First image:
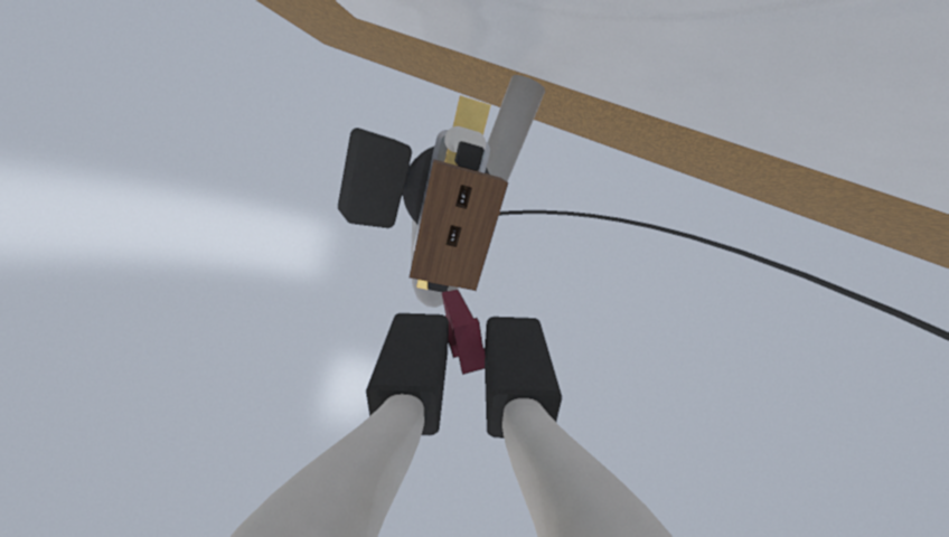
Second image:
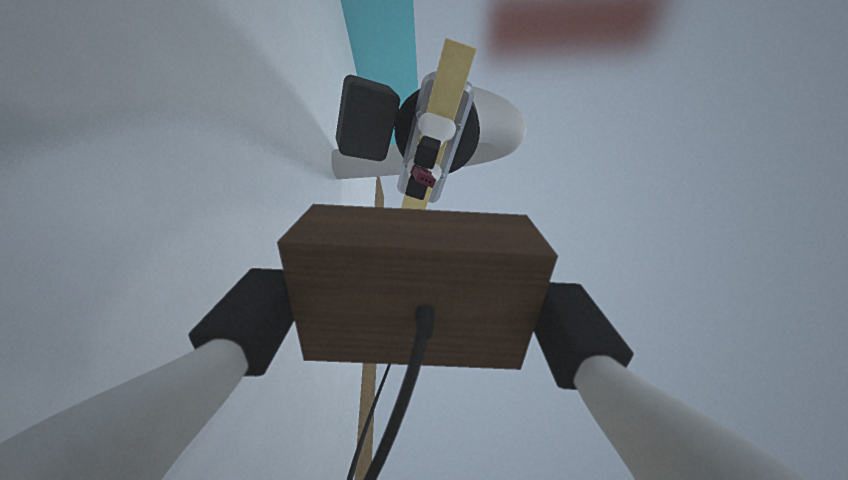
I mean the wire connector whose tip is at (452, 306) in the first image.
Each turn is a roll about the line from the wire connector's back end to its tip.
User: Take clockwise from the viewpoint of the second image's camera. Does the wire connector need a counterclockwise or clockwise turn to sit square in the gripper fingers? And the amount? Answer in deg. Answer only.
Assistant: 10.9° counterclockwise
